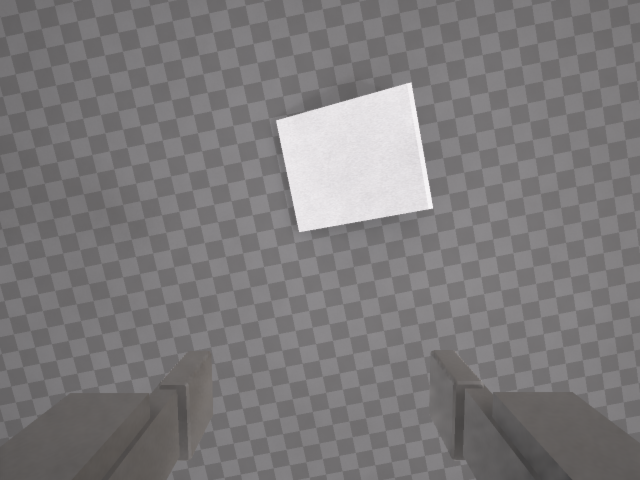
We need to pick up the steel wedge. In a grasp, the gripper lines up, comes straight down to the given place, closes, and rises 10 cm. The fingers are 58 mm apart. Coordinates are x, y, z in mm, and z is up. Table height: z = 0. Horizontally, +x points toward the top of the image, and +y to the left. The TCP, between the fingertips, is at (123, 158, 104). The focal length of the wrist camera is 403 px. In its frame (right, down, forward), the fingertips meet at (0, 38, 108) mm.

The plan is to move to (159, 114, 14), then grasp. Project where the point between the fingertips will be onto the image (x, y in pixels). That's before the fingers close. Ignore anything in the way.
(411, 226)

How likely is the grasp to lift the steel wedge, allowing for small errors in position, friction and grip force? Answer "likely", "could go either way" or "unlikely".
unlikely

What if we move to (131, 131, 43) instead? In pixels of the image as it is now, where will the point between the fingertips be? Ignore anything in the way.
(385, 297)

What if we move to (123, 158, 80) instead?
(320, 350)

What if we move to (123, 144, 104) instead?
(372, 383)

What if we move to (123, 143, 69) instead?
(362, 338)

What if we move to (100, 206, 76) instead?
(181, 410)

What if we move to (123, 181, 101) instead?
(237, 377)

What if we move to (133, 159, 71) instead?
(316, 312)
